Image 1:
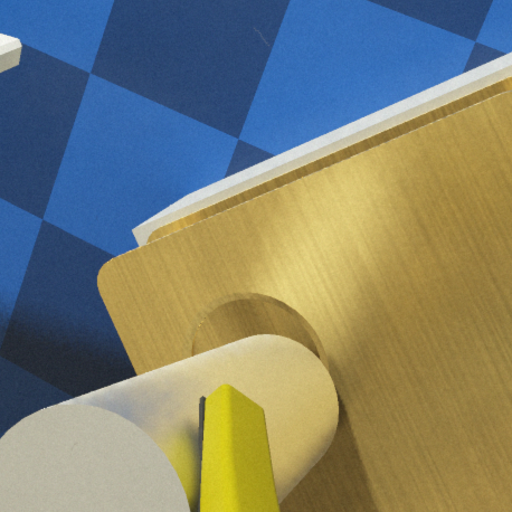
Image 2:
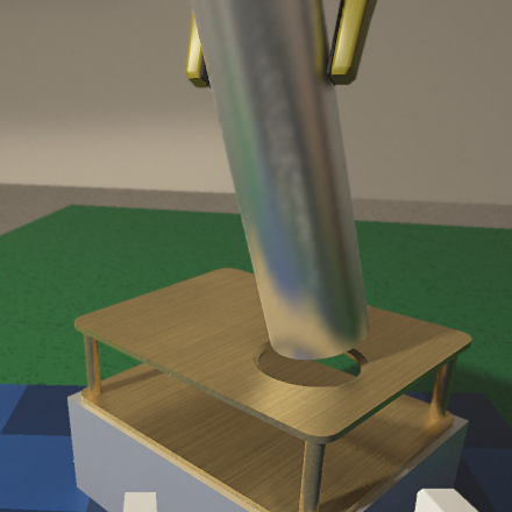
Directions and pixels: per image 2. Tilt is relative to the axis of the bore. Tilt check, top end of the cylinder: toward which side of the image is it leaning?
Left
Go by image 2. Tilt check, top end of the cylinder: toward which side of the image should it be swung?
Right
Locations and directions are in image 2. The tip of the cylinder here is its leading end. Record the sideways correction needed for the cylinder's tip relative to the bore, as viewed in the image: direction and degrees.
Left, 13.6°
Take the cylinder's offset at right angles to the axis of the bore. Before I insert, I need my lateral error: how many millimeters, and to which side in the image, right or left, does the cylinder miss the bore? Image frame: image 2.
2 mm, right
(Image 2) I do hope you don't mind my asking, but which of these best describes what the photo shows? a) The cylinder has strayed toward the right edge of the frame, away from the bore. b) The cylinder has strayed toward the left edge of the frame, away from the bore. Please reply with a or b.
a
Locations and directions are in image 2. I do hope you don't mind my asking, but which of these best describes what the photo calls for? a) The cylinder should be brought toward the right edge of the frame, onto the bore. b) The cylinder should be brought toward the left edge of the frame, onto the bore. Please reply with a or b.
b
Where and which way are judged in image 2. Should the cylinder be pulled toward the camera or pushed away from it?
pulled
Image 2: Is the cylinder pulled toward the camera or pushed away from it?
pushed
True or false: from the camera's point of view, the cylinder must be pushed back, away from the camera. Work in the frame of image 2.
False
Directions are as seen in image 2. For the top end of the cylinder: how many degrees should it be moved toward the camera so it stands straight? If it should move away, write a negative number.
-7.0°
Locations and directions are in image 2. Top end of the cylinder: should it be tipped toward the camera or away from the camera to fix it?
away
